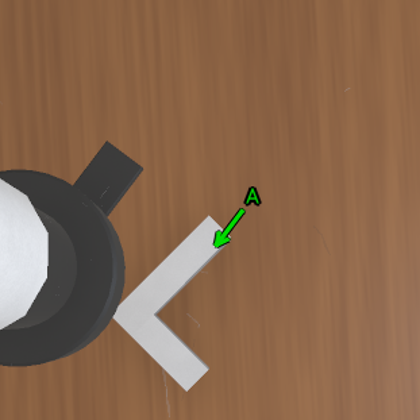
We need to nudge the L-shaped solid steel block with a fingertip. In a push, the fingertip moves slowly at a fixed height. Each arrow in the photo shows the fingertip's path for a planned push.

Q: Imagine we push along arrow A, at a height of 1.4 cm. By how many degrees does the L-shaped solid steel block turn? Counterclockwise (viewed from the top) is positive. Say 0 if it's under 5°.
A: 0
